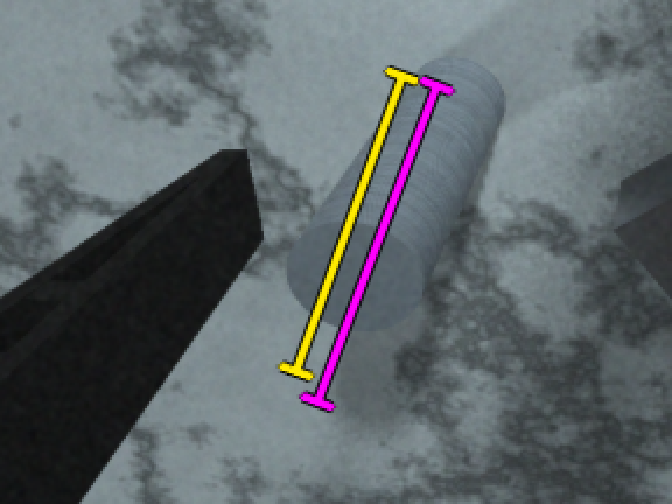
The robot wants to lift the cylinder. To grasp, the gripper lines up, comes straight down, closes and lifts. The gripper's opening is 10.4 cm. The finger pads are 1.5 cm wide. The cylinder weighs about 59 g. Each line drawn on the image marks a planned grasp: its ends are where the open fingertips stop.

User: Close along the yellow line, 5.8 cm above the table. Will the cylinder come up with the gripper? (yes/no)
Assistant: yes
